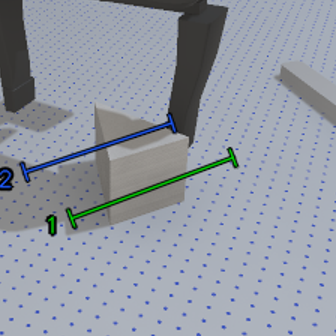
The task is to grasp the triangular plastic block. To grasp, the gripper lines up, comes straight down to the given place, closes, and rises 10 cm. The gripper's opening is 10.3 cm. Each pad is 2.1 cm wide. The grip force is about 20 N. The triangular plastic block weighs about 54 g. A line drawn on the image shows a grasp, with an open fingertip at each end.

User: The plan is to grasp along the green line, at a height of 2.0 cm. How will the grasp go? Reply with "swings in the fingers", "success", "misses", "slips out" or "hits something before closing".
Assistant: success
